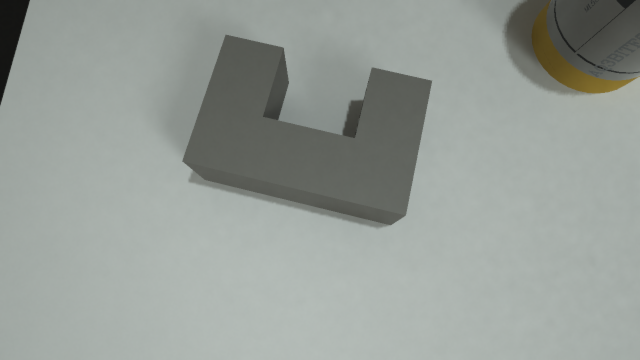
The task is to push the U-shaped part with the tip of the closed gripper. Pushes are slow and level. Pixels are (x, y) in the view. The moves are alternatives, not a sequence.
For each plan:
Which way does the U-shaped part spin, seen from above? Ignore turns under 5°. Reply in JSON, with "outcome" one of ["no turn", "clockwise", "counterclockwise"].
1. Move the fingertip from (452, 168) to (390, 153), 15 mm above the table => {"outcome": "no turn"}
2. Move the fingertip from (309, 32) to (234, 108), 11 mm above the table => {"outcome": "counterclockwise"}
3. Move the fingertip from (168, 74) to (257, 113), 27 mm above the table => {"outcome": "no turn"}
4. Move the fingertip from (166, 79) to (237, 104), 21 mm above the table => {"outcome": "no turn"}
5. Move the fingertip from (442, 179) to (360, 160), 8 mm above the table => {"outcome": "no turn"}
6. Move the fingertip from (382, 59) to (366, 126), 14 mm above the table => {"outcome": "clockwise"}
